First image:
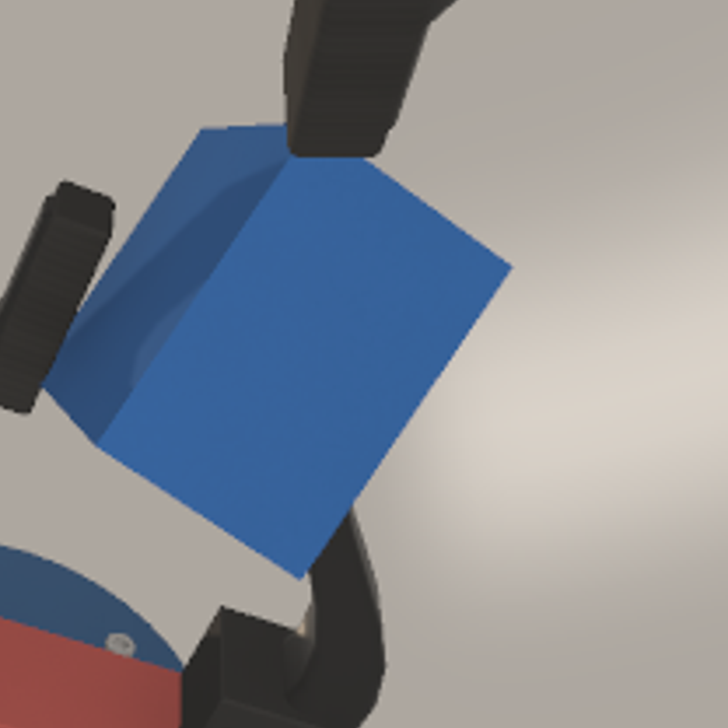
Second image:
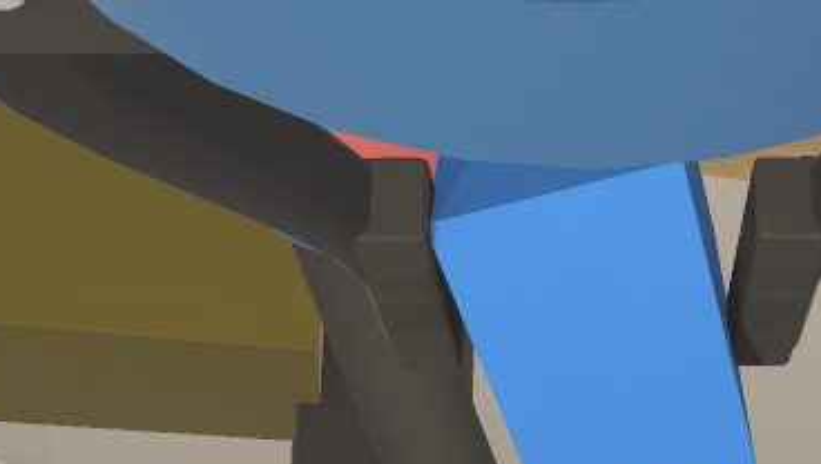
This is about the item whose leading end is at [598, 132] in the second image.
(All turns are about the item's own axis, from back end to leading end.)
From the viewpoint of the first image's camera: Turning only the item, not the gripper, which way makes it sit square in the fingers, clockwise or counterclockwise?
counterclockwise
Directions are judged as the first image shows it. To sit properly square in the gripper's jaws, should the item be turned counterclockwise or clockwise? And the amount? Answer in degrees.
14.6° counterclockwise
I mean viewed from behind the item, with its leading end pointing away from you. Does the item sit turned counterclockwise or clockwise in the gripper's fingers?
counterclockwise
